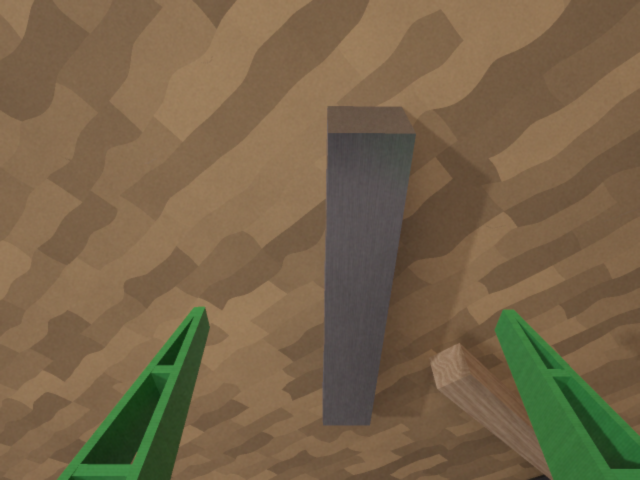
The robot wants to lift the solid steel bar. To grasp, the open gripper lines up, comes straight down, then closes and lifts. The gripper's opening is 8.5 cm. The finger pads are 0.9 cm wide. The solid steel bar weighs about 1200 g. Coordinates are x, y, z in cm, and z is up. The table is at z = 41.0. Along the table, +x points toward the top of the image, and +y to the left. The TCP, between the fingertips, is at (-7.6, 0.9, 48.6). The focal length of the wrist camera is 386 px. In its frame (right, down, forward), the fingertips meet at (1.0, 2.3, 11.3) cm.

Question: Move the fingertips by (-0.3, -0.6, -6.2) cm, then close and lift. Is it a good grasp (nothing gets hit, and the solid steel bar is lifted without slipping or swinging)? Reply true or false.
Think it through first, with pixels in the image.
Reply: Open fingertips: (258, 211) and (457, 213)
Their height above the table: 1.4 cm
Way in: clear.
The fingers overlap it by 1.5 cm from their tips.
Width at the pads: 2.9 cm
Once gripped, the pads press on it head-on.
Weight: about 1200 g
Center of mass: (353, 301), 5.3 cm horizontally from the middle of where it's gripped
That's more twist than the pads can resist.
Answer: false

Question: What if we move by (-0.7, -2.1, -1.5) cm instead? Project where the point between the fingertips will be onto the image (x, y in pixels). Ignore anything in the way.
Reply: (411, 300)

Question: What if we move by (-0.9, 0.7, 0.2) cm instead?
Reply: (329, 342)

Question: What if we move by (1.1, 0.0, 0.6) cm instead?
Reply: (356, 306)

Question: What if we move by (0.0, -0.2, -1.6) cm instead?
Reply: (355, 281)
